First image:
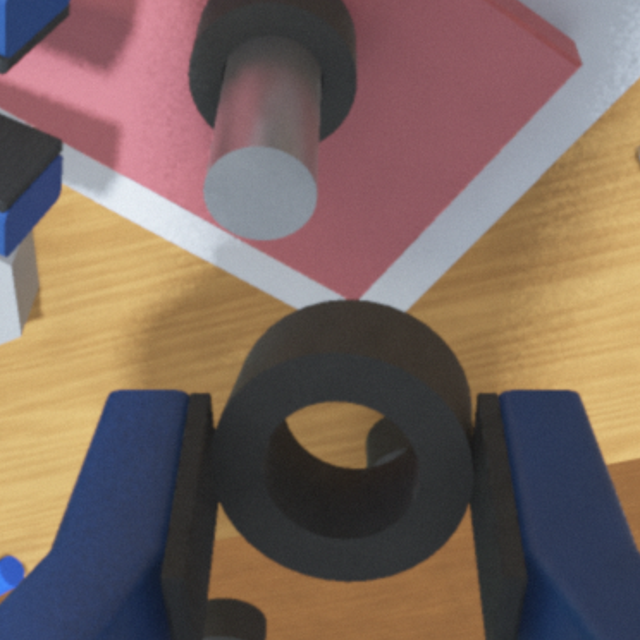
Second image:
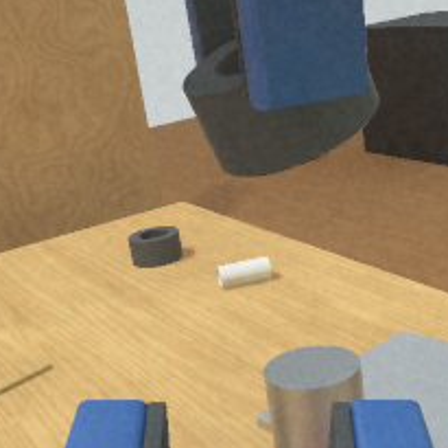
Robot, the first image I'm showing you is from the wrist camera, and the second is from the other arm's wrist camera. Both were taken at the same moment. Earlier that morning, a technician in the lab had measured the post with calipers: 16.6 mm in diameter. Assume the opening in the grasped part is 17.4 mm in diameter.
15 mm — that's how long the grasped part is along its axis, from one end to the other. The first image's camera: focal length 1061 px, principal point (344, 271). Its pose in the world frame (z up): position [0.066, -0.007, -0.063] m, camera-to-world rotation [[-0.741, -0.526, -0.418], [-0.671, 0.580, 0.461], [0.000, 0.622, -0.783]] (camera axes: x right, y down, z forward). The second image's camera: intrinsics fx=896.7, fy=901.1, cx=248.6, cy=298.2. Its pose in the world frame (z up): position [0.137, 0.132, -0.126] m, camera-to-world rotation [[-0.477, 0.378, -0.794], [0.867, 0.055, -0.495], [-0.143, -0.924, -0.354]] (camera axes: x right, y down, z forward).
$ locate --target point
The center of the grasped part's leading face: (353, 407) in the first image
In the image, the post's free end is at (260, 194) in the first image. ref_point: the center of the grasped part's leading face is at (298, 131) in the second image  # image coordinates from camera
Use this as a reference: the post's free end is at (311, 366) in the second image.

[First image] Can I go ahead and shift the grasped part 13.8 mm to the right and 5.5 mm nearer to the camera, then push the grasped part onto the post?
No. That move goes the wrong way. Tilt the grasped part's rear end 7 degrees to the right and 17 degrees further from the camera, pivoting on its leading end. Shift the grasped part 13.8 mm to the left and 5.5 mm nearer to the camera. Then slide it straight on.
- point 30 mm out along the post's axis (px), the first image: (245, 331)
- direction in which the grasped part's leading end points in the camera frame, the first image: [0.10, -0.36, 0.93]
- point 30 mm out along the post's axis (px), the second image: (289, 194)
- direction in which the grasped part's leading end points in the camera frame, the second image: [0.40, 0.78, 0.48]
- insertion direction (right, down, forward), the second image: [0.14, 0.92, 0.35]
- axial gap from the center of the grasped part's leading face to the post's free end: 36.9 mm
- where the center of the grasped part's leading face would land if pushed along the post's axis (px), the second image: (323, 330)
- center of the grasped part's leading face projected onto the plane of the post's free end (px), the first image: (351, 229)

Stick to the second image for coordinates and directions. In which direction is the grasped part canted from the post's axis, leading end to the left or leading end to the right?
right

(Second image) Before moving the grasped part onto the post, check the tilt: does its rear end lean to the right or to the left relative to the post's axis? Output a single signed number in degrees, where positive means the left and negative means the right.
15
